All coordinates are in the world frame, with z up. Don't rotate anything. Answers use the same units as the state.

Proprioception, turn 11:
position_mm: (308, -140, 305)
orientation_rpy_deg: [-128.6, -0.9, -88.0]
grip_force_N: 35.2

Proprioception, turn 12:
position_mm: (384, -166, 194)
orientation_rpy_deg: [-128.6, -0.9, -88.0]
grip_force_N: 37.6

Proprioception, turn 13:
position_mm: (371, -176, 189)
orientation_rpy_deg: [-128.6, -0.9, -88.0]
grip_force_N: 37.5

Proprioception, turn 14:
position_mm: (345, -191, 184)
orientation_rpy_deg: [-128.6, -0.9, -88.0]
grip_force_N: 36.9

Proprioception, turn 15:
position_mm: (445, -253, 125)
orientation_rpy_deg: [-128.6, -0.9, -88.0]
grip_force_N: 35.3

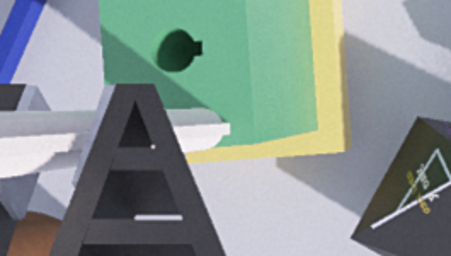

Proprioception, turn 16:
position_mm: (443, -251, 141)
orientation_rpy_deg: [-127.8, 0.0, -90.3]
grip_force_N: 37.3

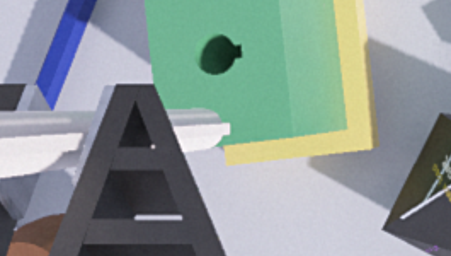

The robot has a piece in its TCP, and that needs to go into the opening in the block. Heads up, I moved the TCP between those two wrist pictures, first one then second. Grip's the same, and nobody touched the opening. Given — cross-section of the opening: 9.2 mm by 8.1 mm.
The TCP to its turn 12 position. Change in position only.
(-59, 85, 53)
